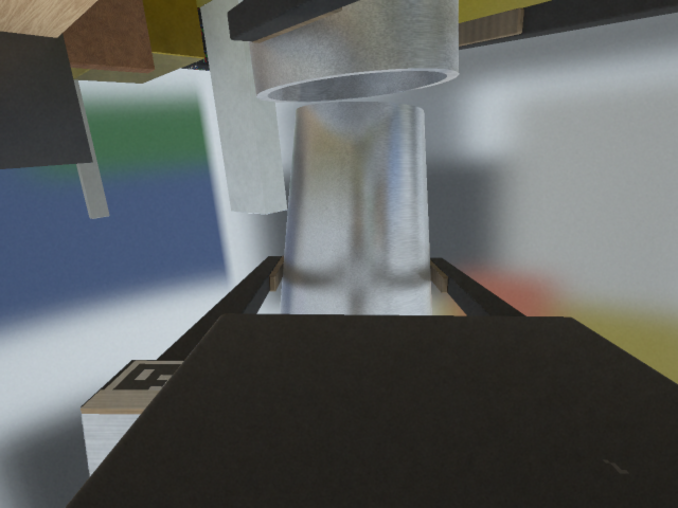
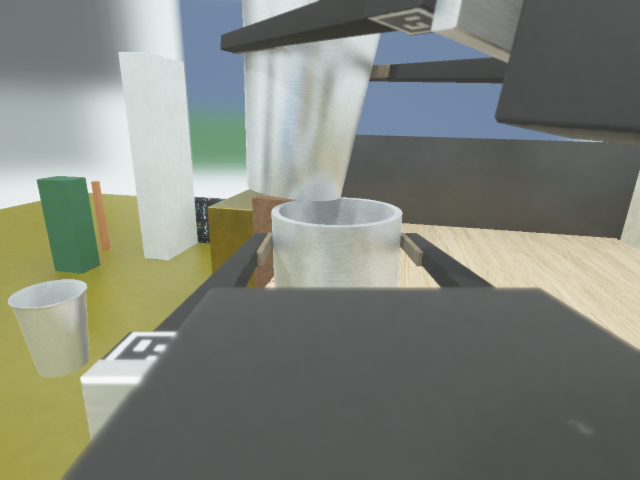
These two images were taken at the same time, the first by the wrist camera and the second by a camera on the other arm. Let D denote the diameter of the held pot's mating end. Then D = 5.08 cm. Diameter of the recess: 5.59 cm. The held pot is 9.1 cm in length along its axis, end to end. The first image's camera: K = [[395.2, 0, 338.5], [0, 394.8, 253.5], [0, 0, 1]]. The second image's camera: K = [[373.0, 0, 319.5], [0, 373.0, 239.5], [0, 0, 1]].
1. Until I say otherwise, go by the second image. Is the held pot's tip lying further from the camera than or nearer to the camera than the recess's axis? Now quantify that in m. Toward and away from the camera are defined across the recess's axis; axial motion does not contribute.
Further, 0.0258 m
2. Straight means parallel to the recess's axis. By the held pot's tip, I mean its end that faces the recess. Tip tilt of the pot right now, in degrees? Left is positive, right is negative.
+7°
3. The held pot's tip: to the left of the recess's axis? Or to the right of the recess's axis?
Left
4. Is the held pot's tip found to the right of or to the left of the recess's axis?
Left
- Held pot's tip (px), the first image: (359, 112)
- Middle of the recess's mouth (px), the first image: (355, 88)
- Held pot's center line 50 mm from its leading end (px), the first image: (356, 235)
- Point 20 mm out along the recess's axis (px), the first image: (361, 153)
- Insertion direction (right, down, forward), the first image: [-0.10, -0.96, -0.27]
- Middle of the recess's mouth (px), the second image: (336, 209)
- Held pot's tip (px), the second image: (294, 190)
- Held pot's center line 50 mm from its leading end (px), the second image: (305, 92)
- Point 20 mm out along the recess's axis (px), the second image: (337, 168)
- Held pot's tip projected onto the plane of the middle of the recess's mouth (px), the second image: (294, 199)
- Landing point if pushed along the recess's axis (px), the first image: (358, 98)
